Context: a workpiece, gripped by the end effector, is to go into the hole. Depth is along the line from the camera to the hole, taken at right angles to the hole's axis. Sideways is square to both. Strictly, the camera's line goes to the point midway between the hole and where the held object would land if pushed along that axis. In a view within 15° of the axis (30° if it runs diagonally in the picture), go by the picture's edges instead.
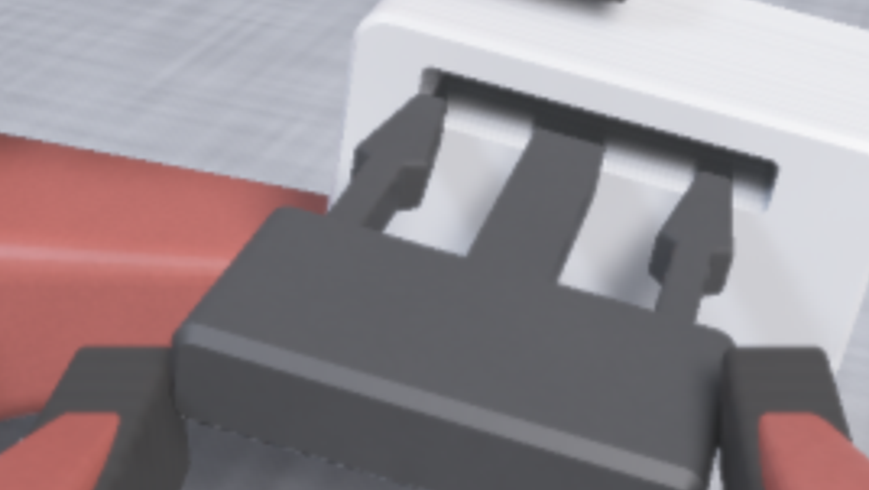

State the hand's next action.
Move the workpiece 1.5 mm right and 2.2 mm closer to the camera. Then push it straight in.
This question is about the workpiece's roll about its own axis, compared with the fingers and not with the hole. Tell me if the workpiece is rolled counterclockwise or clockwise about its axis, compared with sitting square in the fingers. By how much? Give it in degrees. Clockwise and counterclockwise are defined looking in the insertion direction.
Clockwise, 12 degrees
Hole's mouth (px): [593, 139]
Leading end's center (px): [566, 159]
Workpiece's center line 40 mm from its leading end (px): [455, 389]
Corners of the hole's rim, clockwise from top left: [422, 64], [782, 162], [766, 216], [413, 118]
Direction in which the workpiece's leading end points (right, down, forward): [0.22, -0.44, 0.87]
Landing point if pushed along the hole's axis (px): [570, 151]
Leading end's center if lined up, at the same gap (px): [589, 148]
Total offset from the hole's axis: 2.6 mm
